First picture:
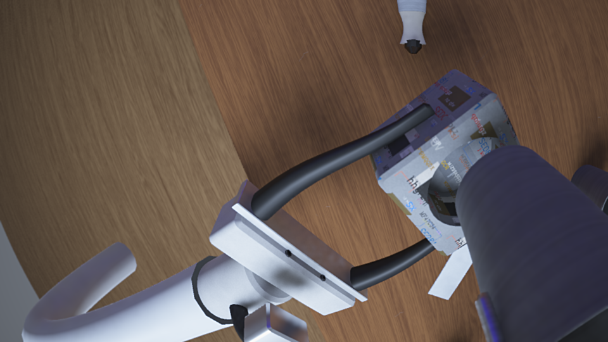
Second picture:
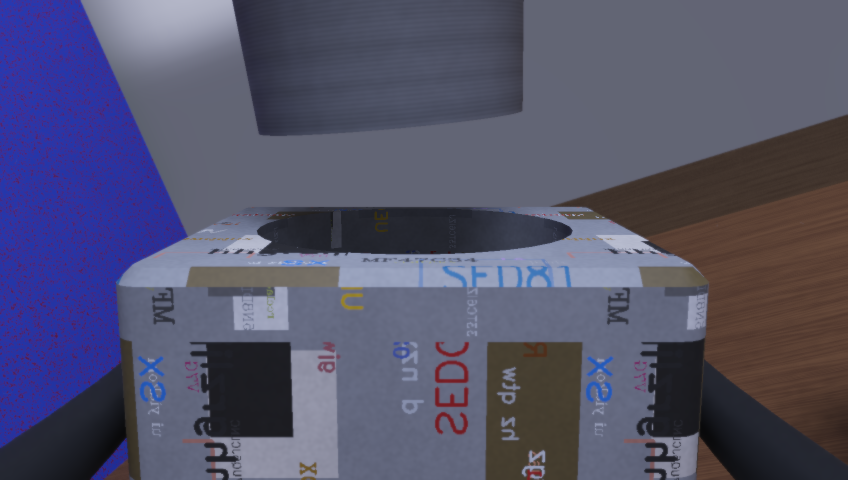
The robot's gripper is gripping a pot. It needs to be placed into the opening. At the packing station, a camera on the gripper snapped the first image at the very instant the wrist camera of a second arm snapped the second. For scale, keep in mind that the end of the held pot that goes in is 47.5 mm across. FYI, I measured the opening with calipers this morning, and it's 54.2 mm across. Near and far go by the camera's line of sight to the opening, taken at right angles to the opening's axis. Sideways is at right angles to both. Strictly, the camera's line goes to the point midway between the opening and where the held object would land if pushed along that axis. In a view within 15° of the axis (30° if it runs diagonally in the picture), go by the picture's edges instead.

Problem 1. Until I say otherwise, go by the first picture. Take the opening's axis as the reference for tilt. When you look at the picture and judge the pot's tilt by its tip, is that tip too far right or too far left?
The tip is too far right.

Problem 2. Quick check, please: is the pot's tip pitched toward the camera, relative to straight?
No

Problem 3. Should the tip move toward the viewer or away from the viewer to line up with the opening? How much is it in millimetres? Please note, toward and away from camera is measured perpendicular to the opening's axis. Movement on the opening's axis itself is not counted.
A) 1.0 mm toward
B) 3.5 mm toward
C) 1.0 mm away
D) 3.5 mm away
D
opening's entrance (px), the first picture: (476, 185)
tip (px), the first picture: (502, 192)
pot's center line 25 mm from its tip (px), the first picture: (526, 228)
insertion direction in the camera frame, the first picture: [0.01, -0.53, 0.85]
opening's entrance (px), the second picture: (415, 226)
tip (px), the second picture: (391, 120)
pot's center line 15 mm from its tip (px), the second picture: (383, 35)
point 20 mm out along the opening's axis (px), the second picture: (414, 110)
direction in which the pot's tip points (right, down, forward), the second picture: [0.09, 0.97, 0.21]
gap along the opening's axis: 18.2 mm
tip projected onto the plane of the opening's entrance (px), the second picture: (392, 220)
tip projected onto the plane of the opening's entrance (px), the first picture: (485, 171)
